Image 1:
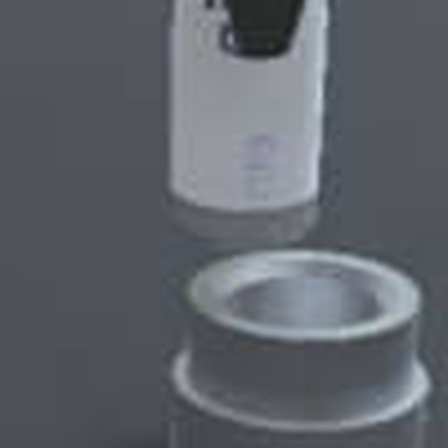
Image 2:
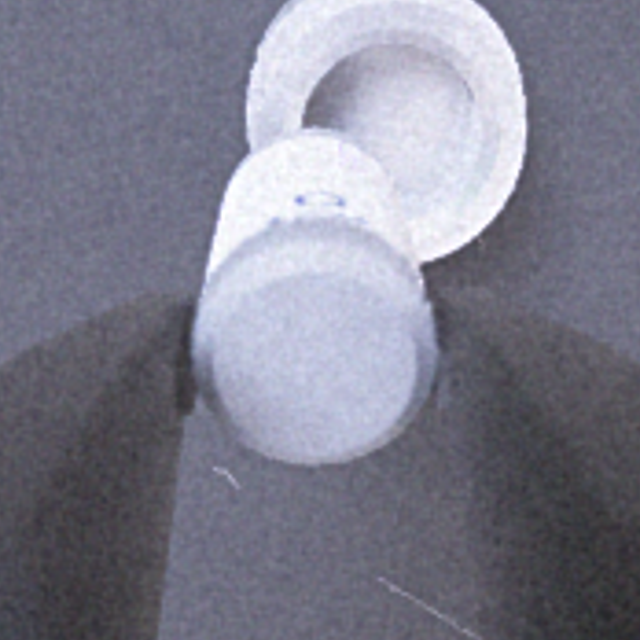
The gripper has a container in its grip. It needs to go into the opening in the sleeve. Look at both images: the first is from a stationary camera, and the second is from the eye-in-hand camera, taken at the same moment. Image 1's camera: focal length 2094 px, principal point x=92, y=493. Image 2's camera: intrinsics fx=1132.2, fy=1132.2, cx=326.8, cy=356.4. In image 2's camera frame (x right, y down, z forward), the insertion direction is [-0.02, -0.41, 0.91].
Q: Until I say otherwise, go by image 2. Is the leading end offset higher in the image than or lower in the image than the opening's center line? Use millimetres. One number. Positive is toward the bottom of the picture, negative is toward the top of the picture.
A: 7.1
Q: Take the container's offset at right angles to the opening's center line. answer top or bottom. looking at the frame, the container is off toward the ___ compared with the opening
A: bottom
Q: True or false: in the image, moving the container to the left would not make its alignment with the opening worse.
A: False
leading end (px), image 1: x=241, y=229
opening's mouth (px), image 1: x=303, y=293
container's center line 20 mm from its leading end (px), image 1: x=246, y=96
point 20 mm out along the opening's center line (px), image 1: x=310, y=159
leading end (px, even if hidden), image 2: x=312, y=210
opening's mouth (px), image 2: x=391, y=140
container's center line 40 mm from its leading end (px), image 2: x=314, y=342
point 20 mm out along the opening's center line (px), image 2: x=404, y=183
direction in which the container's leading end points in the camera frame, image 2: [-0.02, -0.41, 0.91]
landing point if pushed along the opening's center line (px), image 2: x=312, y=195
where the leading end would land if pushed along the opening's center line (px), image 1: x=240, y=270
